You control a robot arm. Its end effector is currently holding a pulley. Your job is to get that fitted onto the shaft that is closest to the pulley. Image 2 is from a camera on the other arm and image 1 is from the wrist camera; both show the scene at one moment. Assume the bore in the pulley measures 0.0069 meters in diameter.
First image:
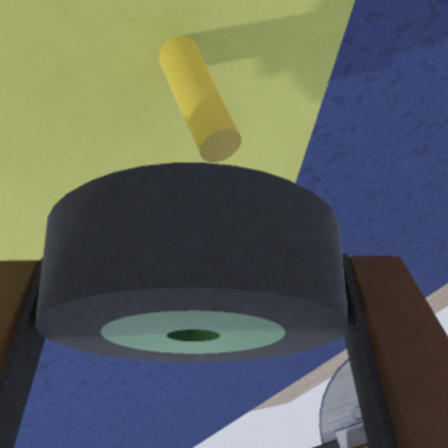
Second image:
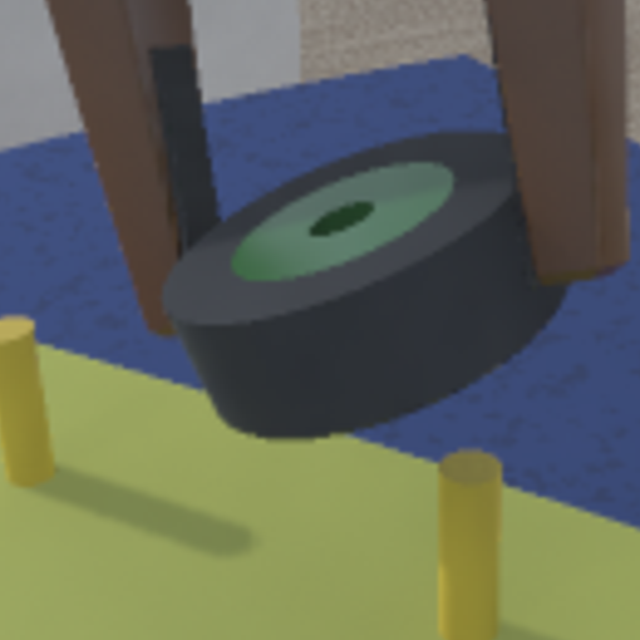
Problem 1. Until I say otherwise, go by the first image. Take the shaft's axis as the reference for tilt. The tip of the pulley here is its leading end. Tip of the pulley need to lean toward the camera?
No

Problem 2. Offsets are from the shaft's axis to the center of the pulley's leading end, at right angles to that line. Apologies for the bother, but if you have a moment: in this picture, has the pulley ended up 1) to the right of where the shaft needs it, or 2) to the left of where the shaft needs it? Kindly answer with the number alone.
2

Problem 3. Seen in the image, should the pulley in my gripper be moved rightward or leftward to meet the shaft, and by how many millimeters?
Rightward, 8.6 mm

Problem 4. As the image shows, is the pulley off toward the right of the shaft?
No

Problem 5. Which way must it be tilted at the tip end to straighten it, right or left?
left

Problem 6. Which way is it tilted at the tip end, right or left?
right
